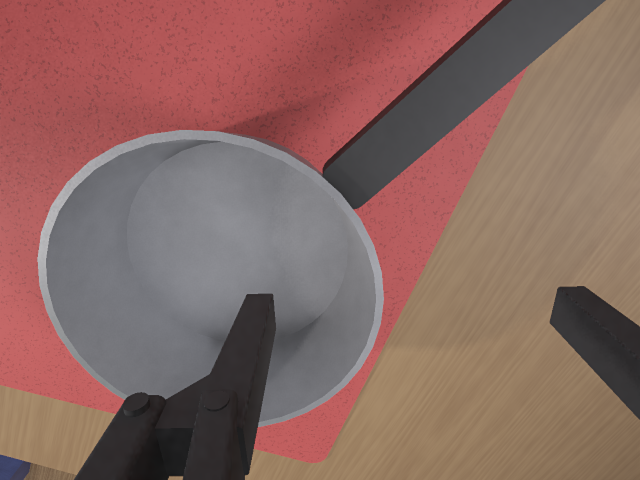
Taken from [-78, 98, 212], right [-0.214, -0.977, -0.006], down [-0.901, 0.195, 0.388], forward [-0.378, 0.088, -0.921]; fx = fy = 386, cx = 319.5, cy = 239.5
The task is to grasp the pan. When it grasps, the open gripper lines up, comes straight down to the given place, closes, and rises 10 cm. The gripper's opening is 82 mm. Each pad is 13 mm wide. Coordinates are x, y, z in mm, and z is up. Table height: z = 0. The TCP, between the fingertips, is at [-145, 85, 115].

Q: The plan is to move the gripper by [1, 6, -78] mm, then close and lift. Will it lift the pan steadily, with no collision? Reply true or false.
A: false

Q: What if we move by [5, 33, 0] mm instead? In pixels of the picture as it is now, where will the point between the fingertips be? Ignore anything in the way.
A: [300, 315]

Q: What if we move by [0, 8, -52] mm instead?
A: [368, 243]
